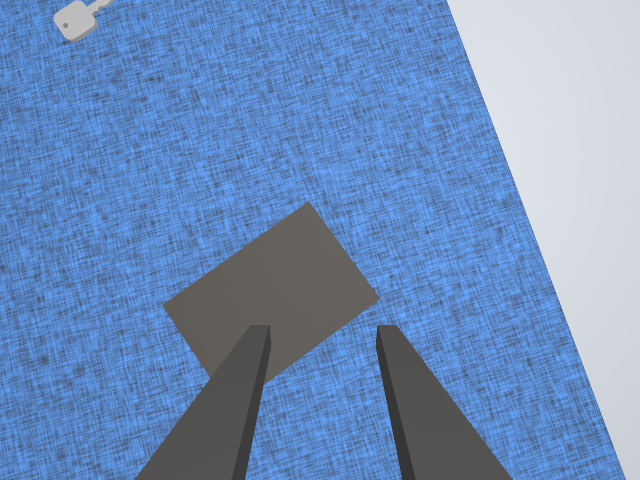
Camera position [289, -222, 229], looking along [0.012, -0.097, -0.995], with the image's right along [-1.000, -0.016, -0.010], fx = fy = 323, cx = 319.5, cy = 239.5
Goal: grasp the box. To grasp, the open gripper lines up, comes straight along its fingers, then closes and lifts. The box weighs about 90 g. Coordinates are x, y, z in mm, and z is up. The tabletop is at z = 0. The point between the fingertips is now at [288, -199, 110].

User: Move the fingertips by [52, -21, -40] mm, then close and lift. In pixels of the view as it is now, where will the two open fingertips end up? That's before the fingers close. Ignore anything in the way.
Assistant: [179, 272] and [256, 272]

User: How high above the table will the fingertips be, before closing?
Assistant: 70 mm

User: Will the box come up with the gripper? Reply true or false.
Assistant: false
